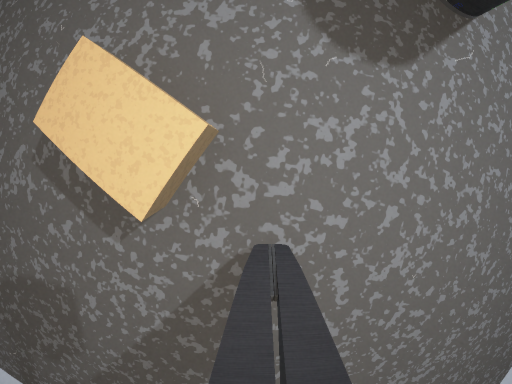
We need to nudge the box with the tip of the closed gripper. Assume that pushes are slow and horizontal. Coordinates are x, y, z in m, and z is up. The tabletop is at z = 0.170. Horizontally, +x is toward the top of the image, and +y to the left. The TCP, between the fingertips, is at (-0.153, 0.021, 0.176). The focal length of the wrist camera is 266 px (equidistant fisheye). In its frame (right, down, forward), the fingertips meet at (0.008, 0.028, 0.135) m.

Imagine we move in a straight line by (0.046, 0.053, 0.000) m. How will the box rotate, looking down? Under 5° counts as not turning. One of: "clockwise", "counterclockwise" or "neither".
neither

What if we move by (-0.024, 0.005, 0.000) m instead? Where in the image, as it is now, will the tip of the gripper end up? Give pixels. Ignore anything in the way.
(260, 286)

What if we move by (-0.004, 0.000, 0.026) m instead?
(274, 275)
